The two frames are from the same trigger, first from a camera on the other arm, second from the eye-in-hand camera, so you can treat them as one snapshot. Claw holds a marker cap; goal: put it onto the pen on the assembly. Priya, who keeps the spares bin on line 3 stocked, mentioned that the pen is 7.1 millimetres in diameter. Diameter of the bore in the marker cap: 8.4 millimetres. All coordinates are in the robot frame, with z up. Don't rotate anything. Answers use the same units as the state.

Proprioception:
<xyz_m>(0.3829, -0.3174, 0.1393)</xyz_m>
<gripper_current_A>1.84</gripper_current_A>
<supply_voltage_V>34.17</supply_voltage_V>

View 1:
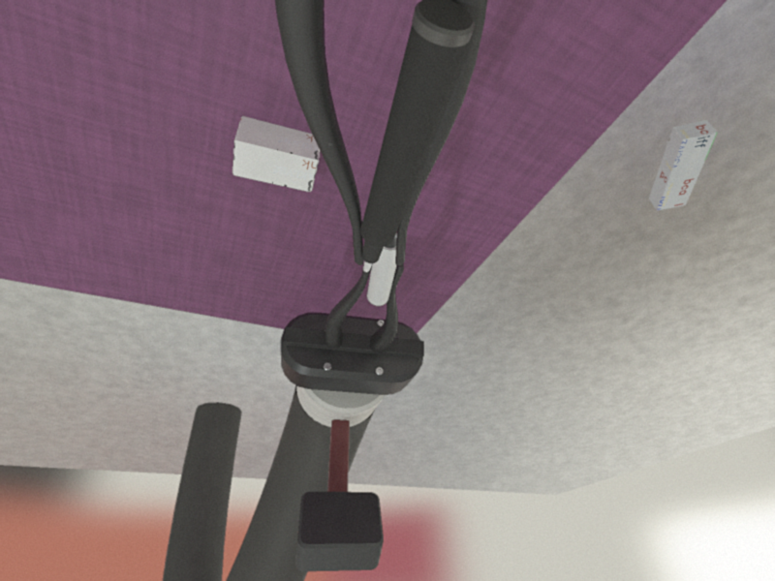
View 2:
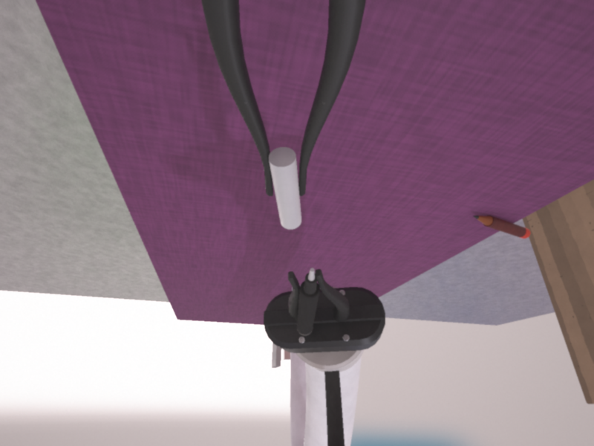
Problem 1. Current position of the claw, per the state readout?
(0.3829, -0.3174, 0.1393)
